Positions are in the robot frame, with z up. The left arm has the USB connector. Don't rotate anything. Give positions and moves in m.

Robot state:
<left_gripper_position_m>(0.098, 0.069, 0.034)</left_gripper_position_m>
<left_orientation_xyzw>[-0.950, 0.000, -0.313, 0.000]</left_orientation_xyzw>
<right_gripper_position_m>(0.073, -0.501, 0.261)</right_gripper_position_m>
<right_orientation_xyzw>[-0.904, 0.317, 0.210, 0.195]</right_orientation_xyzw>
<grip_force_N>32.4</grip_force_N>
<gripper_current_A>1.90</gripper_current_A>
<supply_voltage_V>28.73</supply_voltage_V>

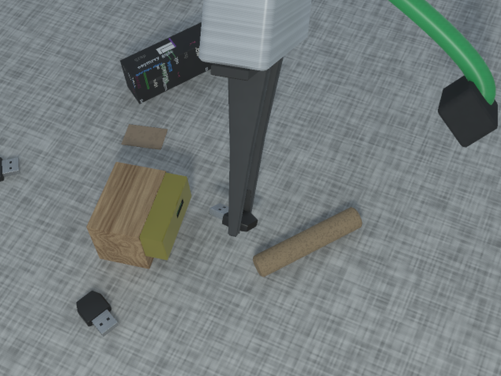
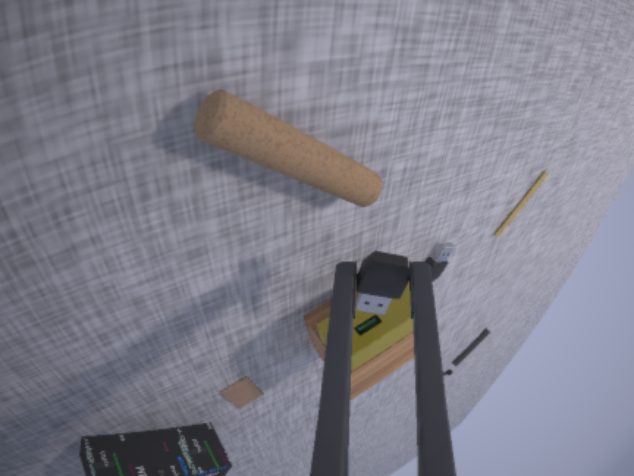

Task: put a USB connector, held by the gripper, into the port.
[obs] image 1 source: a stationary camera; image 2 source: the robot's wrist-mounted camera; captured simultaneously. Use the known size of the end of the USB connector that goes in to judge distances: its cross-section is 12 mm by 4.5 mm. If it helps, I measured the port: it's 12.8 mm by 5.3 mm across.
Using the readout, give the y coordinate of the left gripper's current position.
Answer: 0.069
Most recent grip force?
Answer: 32.4 N
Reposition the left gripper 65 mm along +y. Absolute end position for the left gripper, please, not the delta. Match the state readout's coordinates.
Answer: (0.098, 0.134, 0.034)
